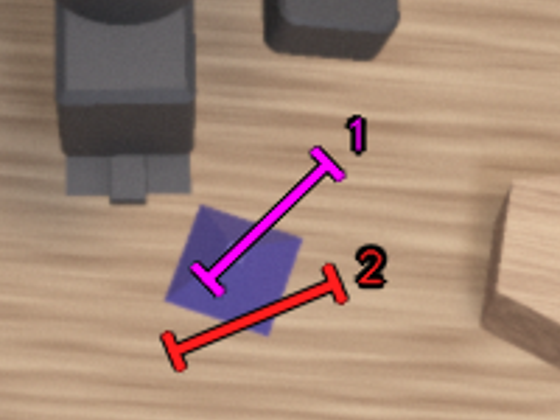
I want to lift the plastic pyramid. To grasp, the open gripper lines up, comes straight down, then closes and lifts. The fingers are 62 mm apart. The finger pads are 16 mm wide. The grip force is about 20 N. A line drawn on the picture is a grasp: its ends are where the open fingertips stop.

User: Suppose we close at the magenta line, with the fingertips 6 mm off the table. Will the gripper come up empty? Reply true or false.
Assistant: true
